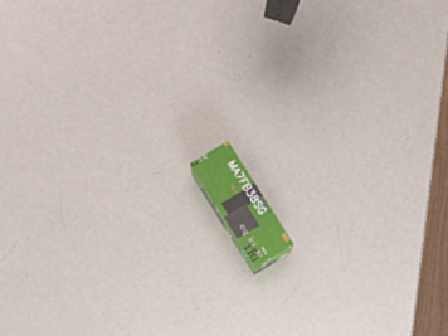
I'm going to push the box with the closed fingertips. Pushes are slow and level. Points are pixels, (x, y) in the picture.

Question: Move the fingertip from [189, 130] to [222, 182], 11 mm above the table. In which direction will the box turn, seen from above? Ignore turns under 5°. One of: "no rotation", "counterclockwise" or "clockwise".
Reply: no rotation
